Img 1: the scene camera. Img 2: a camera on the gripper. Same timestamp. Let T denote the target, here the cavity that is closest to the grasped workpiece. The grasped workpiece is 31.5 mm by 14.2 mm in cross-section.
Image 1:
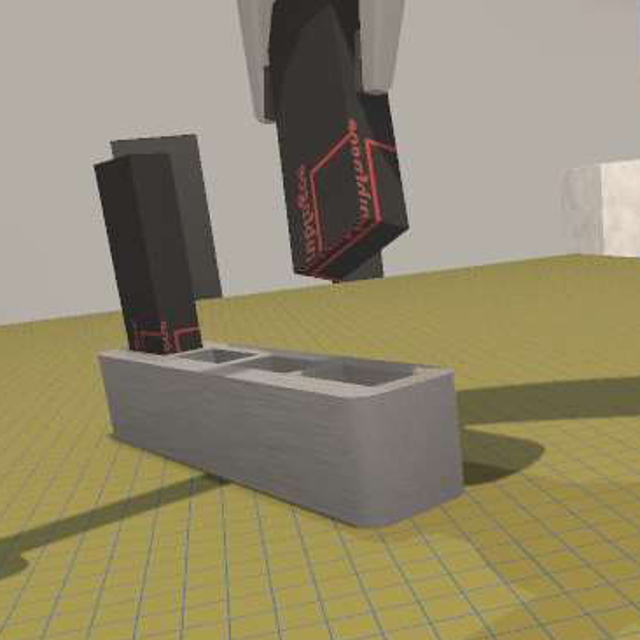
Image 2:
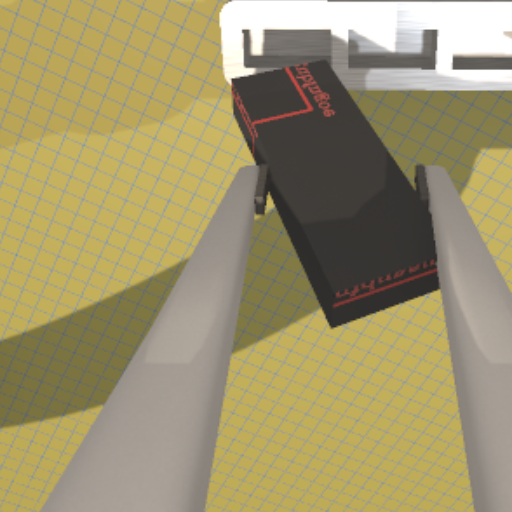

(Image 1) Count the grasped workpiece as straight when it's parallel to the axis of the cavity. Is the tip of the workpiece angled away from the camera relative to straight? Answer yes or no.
no
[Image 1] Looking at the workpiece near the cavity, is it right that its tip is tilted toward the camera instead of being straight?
Yes
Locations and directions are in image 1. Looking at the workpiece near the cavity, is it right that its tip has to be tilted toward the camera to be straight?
No
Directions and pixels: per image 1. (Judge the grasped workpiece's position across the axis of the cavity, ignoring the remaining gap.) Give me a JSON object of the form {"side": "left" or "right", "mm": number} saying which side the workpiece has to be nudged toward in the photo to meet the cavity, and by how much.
{"side": "left", "mm": 2}
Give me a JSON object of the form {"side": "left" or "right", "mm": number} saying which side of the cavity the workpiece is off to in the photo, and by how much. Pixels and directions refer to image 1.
{"side": "right", "mm": 2}
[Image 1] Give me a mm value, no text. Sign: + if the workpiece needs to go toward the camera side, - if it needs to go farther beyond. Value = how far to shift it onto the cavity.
2
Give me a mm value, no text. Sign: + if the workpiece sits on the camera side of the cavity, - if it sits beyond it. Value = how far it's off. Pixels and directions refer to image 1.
-2
